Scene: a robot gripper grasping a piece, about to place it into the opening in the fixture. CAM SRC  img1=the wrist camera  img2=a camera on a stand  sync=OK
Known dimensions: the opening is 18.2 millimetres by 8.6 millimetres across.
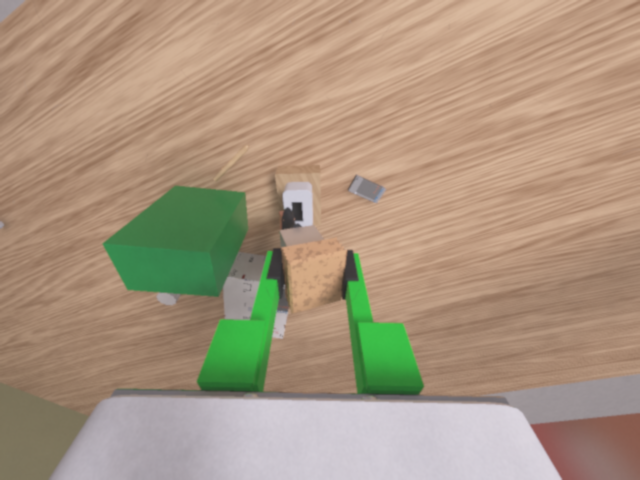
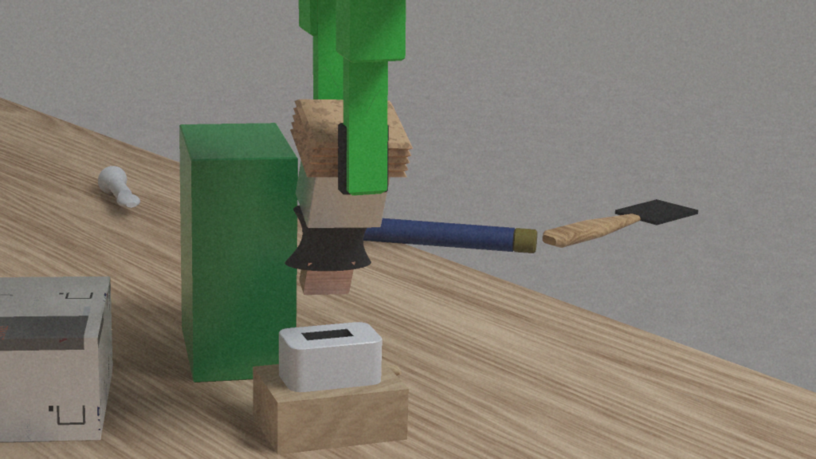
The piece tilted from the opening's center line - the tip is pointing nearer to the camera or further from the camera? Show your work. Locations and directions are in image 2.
If it were straight, the piece would be seen about 72° from end-on
It's seen about 53° from end-on
Its rear end leans 72 - 53 = 19° nearer to the camera, so its tip points further from the camera
Answer: further
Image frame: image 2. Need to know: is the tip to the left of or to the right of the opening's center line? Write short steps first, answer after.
Tip at [323, 288], opening at [327, 334]
Gap along the axis ≈ 15.2 mm
Pushed straight in, it lands at [323, 326]
Its miss has a component of 4.3 px to the left
Scale that way ≈ 2.67 px/mm
Offset = 4.3 / 2.67 = 1.6 mm
Answer: left
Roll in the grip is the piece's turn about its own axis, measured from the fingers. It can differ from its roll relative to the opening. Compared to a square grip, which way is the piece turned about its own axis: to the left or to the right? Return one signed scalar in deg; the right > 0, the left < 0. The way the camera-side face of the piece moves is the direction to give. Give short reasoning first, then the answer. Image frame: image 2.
Across its tip, its midline runs from [302, 288] to [345, 287]
Square in the fingers, that would run from [301, 288] to [345, 287]
So it's rolled about 0°
Answer: 0
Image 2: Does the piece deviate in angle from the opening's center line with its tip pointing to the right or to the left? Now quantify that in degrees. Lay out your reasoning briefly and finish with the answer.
Tip at [323, 288]
30 mm back along its center line: [335, 223]
If it were straight, that would be at [324, 211]
The difference has a component of 10.6 px to the right
At about 2.73 px/mm, that's 10.6 / 2.73 = 3.9 mm
Its rear end leans asin(3.9 / 30) = 7° that way, so its tip points to the left
Answer: 7° left
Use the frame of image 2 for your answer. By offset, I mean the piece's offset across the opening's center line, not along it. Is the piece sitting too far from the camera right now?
Yes
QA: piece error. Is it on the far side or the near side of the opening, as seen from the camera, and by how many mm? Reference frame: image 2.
Far side, 8.6 mm
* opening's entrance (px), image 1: [297, 212]
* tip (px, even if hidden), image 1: [284, 220]
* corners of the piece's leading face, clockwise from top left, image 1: [278, 211], [289, 210], [290, 229], [280, 231]
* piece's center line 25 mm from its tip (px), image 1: [293, 237]
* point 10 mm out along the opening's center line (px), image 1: [296, 218]
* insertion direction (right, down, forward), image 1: [0.01, -0.59, 0.81]
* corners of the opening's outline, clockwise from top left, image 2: [300, 332], [347, 328], [354, 336], [307, 340]
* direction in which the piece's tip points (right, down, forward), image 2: [-0.17, 0.81, 0.56]
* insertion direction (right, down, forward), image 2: [-0.03, 0.96, 0.28]
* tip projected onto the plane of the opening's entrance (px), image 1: [286, 211]
